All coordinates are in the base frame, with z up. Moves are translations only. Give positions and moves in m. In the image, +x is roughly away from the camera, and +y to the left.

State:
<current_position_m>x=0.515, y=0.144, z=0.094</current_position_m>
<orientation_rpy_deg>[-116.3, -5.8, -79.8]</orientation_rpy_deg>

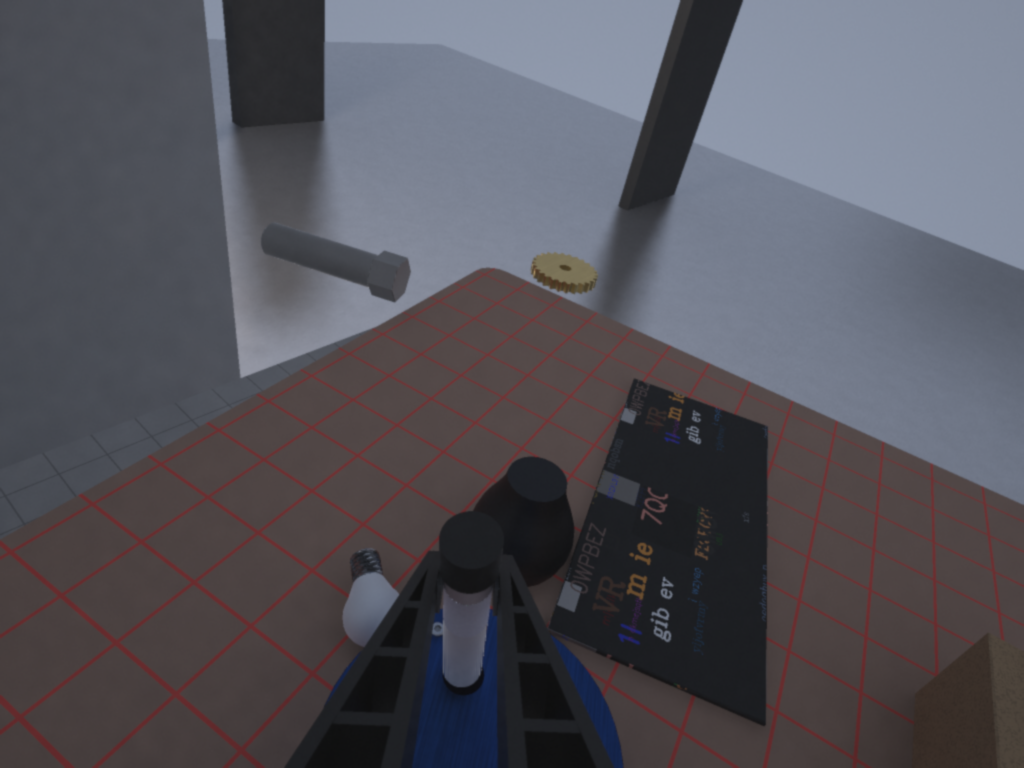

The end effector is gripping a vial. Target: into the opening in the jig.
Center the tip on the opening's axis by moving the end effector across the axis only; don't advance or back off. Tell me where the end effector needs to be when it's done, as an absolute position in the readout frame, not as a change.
x=0.515, y=0.143, z=0.094
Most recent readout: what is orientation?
[-116.3, -5.8, -79.8]
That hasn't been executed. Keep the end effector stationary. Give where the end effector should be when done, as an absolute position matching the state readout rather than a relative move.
x=0.515, y=0.144, z=0.094
